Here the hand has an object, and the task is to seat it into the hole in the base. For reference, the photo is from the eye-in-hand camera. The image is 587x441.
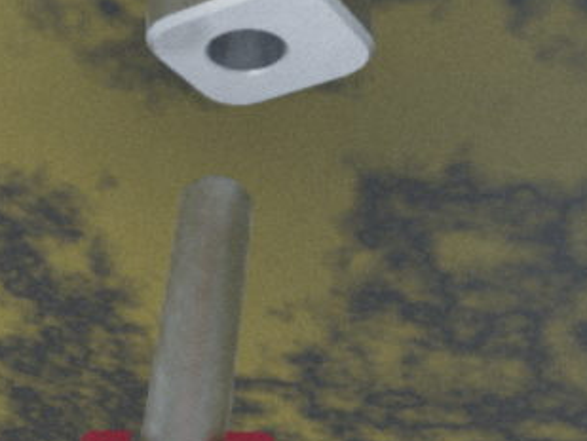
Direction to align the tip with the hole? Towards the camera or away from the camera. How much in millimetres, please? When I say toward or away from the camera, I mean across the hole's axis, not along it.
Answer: 5.5 mm towards
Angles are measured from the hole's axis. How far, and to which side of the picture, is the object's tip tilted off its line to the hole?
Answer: 7° to the right
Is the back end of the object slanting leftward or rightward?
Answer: It slants leftward.
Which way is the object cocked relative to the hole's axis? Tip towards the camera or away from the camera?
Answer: Away
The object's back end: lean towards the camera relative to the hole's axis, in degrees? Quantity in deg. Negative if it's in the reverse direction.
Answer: +8
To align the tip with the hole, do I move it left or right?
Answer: Right
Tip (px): (218, 189)
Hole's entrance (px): (246, 52)
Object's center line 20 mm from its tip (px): (197, 342)
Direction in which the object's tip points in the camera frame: [0.14, -0.74, 0.66]
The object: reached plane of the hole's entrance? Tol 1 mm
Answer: No
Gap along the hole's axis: 16.3 mm
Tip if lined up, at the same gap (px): (250, 168)
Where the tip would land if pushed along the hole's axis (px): (216, 75)
